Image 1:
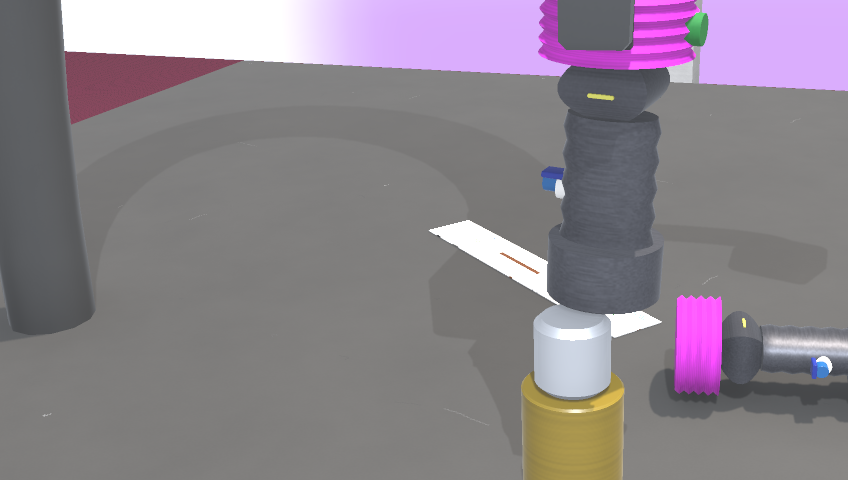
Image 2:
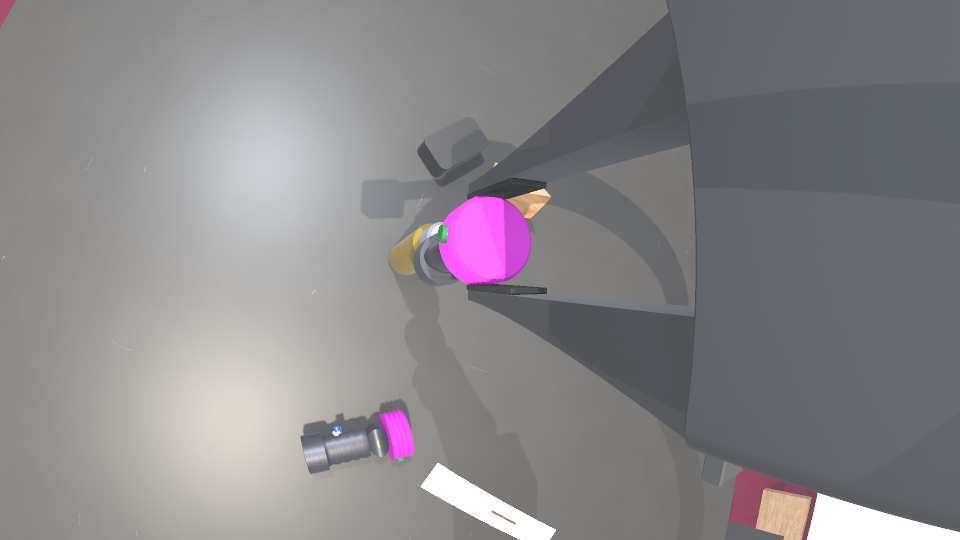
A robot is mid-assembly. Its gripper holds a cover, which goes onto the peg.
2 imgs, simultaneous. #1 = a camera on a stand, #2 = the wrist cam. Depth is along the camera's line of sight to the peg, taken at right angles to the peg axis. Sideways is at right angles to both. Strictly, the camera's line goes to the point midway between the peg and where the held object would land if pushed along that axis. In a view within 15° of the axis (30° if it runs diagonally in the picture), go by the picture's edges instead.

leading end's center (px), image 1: (602, 291)
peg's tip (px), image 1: (572, 316)
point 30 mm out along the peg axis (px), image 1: (572, 208)
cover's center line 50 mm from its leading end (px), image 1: (612, 112)
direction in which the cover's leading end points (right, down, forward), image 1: [0.01, 0.93, 0.36]
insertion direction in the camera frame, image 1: [0.05, 0.93, 0.36]
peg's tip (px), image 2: (443, 237)
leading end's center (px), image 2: (437, 261)
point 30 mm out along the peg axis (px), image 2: (462, 226)
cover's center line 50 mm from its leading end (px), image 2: (466, 249)
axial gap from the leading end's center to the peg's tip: 0.8 mm
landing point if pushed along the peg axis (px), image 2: (436, 261)
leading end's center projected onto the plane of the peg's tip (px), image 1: (602, 293)
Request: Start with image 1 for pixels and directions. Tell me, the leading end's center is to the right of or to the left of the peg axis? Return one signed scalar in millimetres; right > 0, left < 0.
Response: +8.1
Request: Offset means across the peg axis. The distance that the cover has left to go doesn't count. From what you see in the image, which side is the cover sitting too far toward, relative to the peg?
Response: The right
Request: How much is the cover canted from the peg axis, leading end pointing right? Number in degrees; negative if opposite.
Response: -2
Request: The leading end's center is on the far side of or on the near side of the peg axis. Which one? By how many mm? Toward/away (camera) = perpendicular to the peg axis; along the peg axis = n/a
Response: far side, 14.5 mm
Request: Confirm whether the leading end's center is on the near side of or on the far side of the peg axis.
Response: far side
